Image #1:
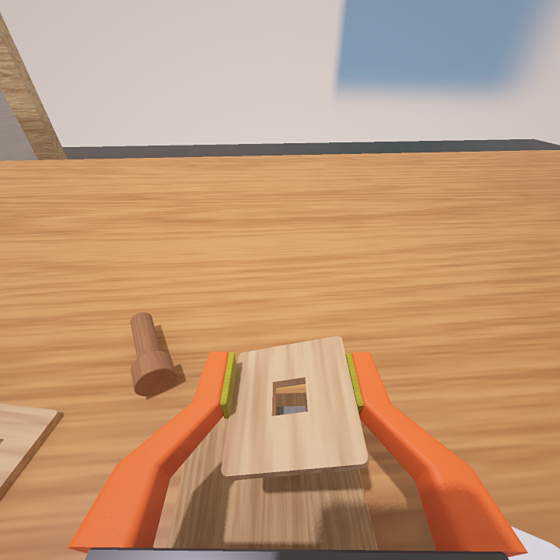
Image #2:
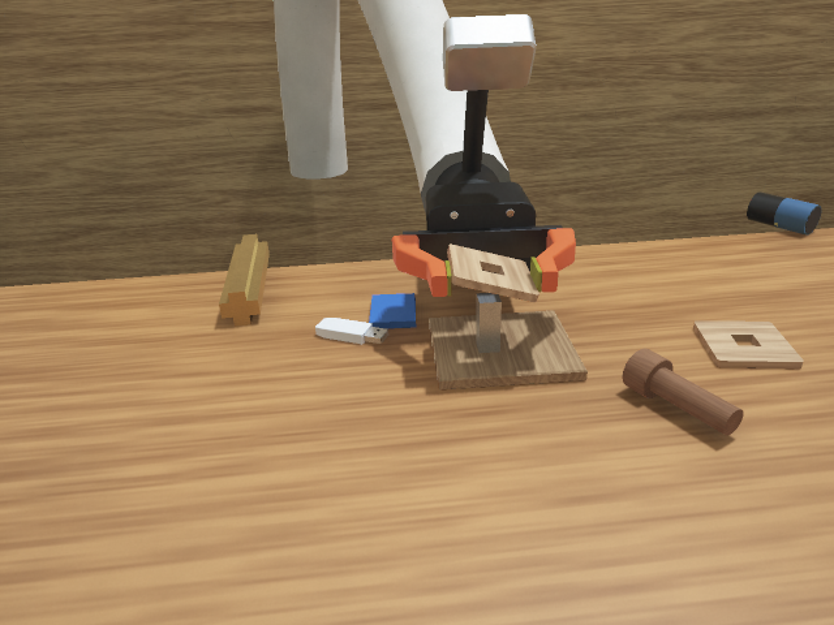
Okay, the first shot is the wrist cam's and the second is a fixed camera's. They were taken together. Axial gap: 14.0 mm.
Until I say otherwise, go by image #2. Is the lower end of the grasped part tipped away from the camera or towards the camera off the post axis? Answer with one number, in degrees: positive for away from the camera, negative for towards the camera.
-2.8
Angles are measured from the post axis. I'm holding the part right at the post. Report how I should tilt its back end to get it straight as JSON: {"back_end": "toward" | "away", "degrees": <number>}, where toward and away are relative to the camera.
{"back_end": "toward", "degrees": 2.8}
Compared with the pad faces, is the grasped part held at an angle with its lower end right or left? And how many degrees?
Hard to tell from this view: somewhere between 23.0 deg left and 12.0 deg right. A closer look or another angle would help.
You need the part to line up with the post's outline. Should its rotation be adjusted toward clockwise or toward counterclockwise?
It should be adjusted toward counterclockwise.
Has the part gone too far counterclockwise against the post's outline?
No
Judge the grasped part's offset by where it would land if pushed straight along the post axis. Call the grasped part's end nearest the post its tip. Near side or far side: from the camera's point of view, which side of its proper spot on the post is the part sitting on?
Near side
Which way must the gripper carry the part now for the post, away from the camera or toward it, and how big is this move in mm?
Away from the camera, 0.8 mm.
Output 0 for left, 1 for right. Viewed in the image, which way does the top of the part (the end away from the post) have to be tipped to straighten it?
0
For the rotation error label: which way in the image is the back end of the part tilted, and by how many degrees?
Right, 15.9°
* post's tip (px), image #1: (291, 421)
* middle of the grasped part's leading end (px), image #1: (292, 402)
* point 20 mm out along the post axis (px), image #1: (293, 395)
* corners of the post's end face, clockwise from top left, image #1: (276, 406), (305, 405), (308, 436), (277, 438)
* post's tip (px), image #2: (488, 297)
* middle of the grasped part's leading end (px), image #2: (489, 275)
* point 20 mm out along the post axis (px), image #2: (489, 265)
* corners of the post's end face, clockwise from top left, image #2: (476, 293), (497, 292), (501, 301), (479, 303)
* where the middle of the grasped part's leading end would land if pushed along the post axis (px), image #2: (489, 298)
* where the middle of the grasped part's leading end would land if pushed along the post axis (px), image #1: (291, 419)
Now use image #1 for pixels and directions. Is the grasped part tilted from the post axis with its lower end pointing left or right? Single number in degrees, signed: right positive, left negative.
16.0
